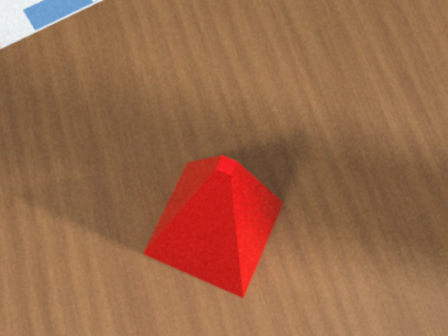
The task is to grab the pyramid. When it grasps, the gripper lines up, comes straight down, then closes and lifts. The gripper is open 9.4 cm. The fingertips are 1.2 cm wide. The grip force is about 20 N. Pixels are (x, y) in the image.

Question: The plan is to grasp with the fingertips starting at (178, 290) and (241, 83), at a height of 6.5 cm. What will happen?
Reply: It's held firmly, and lifts cleanly.
